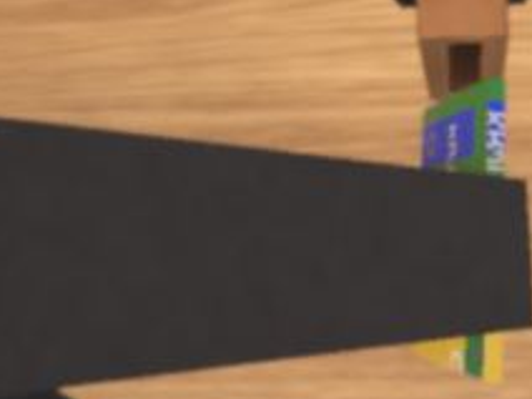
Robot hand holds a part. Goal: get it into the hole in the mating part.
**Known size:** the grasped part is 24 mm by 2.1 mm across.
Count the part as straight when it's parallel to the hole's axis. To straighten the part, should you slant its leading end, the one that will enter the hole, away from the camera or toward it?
away
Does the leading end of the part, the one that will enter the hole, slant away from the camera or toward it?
toward
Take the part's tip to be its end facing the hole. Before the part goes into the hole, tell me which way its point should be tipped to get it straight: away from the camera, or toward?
Away
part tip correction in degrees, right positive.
-3
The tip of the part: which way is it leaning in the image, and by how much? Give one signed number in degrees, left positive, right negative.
-3°
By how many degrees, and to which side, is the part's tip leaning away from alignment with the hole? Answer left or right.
3 degrees, right
